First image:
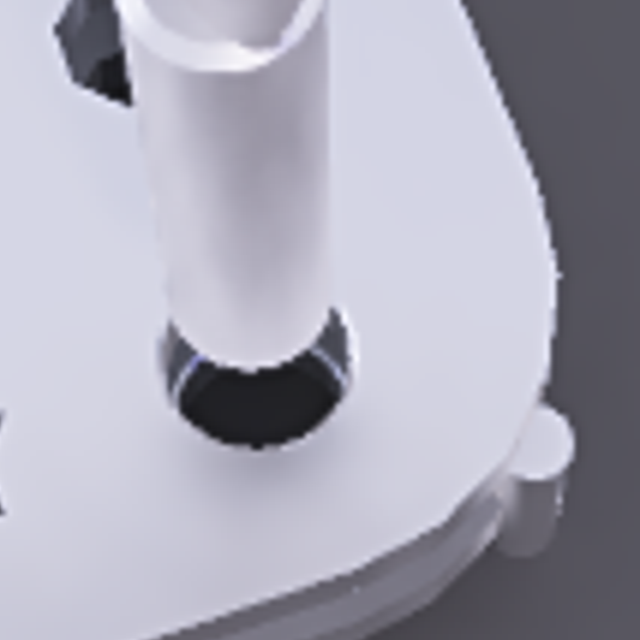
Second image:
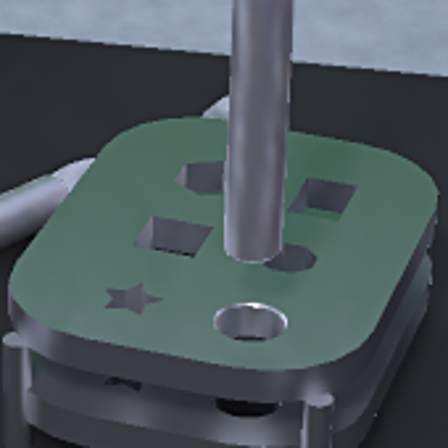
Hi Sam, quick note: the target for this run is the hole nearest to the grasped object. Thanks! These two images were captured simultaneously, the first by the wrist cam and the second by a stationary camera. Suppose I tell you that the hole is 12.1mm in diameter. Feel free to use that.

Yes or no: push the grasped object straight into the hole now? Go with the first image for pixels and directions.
Yes. It's lined up and straight, so guide it straight in.
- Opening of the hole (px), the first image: [255, 355]
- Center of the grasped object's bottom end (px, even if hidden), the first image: [250, 294]
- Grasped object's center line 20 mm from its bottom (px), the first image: [239, 185]
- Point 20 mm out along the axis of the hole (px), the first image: [246, 259]
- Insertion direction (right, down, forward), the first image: [0.08, 0.38, 0.92]
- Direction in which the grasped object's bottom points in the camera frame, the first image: [0.08, 0.38, 0.92]
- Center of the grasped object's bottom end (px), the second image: [252, 251]
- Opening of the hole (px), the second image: [250, 322]
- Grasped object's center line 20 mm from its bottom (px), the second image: [257, 146]
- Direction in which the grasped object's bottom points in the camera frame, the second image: [-0.08, 0.82, 0.57]
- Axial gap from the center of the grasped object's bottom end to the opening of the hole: 14 mm
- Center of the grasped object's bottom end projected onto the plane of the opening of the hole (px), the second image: [249, 323]
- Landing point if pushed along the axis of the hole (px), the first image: [256, 361]
